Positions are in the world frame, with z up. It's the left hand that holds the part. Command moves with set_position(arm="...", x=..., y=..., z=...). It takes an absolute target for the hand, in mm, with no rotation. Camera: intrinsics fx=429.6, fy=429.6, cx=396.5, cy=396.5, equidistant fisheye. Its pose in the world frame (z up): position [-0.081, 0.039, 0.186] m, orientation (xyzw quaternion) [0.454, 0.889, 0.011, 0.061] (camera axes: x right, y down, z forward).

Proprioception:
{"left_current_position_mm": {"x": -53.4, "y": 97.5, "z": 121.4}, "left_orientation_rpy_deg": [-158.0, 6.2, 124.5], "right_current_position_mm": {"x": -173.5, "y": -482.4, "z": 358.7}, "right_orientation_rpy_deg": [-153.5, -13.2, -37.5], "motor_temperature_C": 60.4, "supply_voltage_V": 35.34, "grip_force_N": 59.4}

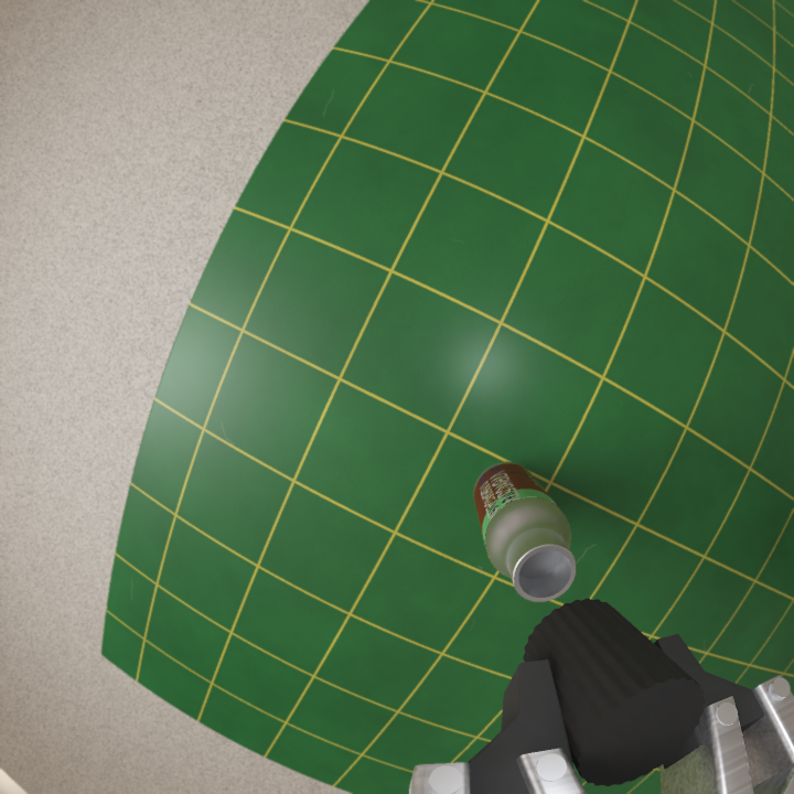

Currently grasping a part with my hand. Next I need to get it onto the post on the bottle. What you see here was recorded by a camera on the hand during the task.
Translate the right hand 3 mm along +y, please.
set_position(arm="right", x=-173.5, y=-479.4, z=358.7)
